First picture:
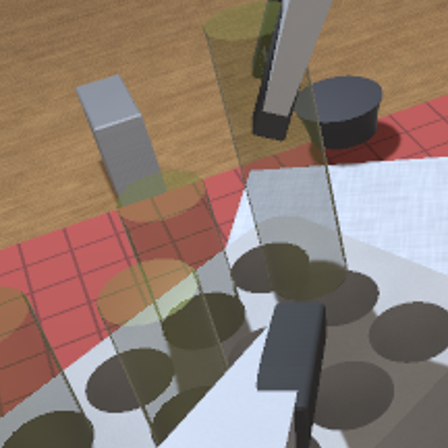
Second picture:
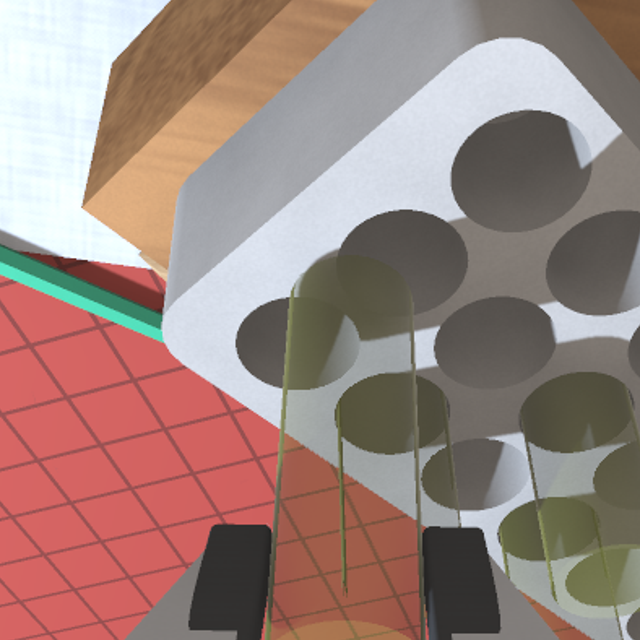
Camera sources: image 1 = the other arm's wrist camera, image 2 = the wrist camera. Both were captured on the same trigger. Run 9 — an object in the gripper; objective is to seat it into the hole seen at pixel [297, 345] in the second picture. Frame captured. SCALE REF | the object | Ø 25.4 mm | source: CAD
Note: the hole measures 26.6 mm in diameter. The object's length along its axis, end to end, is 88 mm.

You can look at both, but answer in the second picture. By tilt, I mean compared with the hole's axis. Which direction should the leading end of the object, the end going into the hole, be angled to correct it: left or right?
left
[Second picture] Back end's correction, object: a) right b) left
a
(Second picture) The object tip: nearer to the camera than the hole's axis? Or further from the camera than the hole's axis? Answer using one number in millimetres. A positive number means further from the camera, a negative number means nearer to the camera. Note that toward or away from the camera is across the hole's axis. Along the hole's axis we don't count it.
-13.0
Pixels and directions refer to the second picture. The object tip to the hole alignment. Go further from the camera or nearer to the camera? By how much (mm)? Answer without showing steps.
13.0 mm further
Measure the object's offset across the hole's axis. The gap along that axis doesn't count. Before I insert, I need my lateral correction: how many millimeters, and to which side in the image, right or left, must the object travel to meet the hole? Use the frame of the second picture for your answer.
11.4 mm, left
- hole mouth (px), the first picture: [270, 267]
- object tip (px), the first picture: [309, 277]
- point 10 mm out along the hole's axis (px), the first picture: [263, 243]
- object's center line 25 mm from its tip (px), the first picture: [295, 214]
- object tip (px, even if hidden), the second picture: [351, 302]
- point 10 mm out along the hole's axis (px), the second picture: [297, 377]
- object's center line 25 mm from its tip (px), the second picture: [349, 386]
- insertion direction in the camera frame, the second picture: [-0.04, -0.76, 0.65]
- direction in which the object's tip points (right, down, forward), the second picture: [0.00, -0.75, 0.66]
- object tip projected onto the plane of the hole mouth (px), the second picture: [351, 297]
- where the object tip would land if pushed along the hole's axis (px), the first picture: [310, 281]
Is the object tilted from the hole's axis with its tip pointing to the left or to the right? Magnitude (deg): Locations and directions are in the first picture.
1° left
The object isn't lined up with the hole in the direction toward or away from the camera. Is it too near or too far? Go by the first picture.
Too near
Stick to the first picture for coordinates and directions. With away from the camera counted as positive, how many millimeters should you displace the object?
12.7 mm
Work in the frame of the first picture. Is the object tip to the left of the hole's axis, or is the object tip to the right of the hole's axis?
right
